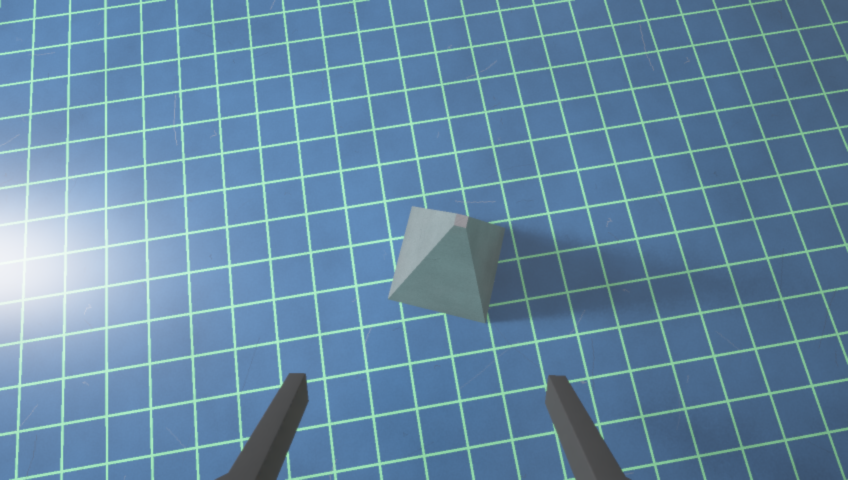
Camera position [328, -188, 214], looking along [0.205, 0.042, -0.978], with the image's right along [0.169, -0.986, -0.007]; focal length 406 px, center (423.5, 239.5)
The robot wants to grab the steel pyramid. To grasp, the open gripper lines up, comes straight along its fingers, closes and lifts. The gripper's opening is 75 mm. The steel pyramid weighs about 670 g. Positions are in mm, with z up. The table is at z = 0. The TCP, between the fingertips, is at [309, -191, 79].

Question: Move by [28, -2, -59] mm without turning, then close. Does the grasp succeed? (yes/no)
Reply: no

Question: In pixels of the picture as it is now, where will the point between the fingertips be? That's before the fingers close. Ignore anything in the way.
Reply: [441, 308]

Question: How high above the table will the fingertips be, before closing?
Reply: 21 mm

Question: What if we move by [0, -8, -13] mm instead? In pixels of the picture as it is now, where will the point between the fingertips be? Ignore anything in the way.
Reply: [449, 387]

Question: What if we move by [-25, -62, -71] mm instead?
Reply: [548, 446]

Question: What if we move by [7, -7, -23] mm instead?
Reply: [448, 364]

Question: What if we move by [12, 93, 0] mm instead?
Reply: [154, 300]

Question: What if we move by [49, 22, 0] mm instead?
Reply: [387, 226]

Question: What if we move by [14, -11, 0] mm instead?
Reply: [467, 350]

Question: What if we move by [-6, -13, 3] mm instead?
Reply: [465, 420]

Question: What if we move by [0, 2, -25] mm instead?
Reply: [420, 377]
